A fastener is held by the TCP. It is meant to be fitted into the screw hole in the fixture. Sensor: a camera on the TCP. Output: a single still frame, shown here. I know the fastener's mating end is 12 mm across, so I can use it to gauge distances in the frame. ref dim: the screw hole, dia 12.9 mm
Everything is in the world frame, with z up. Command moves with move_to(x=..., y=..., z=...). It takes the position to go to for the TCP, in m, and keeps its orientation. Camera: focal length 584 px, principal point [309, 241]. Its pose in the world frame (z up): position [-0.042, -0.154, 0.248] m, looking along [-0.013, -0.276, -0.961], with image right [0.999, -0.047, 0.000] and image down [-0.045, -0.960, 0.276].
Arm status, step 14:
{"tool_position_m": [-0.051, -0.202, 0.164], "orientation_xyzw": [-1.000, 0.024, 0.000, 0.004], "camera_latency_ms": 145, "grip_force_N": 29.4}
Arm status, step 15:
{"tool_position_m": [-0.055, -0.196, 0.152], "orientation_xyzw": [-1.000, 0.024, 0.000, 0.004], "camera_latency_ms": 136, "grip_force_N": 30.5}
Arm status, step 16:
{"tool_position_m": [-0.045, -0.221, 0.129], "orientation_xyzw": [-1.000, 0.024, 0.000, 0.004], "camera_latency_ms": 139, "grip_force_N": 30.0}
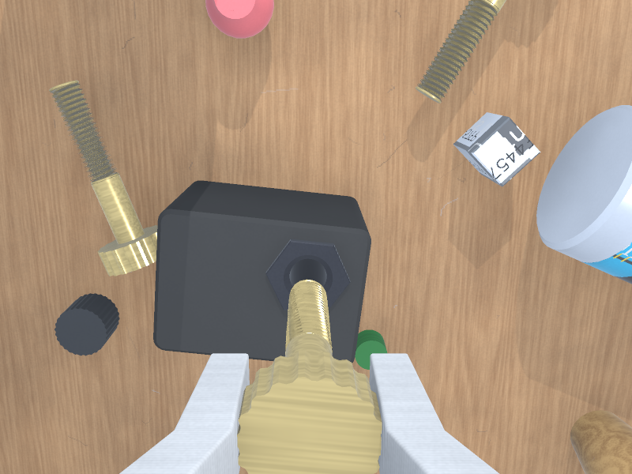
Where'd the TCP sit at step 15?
[-0.055, -0.196, 0.152]
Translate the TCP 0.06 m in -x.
move_to(x=-0.105, y=-0.221, z=0.129)
